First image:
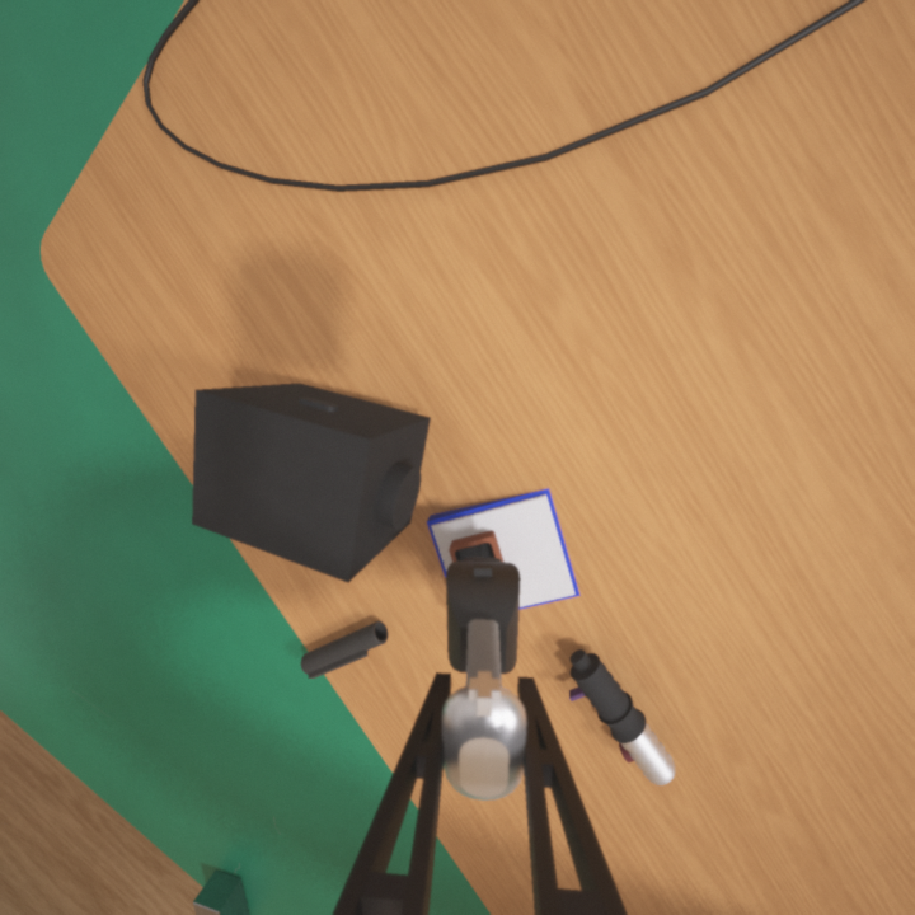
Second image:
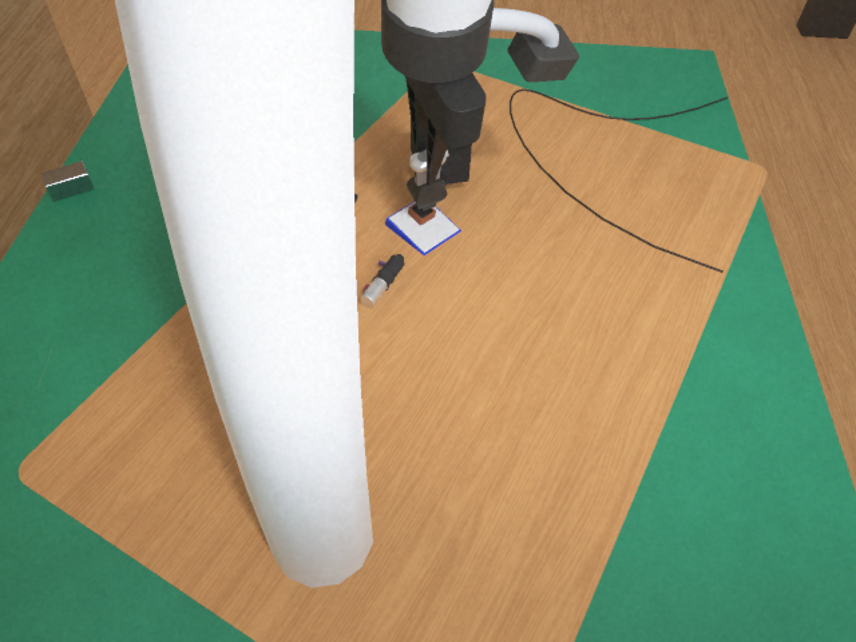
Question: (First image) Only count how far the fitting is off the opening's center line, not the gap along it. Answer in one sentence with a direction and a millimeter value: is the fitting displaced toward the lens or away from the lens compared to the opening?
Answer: It is displaced 2.0 mm toward the lens.
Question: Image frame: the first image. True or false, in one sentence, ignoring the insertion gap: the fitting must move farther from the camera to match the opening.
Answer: True, it must move farther from the camera.
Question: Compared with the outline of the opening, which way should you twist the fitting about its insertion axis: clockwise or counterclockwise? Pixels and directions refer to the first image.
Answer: Twist it counterclockwise.
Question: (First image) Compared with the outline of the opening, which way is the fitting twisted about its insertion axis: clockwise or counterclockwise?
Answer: It's twisted clockwise.
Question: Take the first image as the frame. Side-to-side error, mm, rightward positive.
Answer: 2.1 mm
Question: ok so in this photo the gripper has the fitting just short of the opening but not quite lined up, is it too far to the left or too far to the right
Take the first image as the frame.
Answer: too far to the right
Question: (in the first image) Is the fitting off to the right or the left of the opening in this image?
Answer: The right
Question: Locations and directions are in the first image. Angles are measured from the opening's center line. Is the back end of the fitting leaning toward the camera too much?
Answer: No
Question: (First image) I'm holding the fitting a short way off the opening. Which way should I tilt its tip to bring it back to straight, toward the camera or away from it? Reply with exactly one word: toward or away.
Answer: away
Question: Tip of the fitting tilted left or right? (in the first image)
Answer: Left
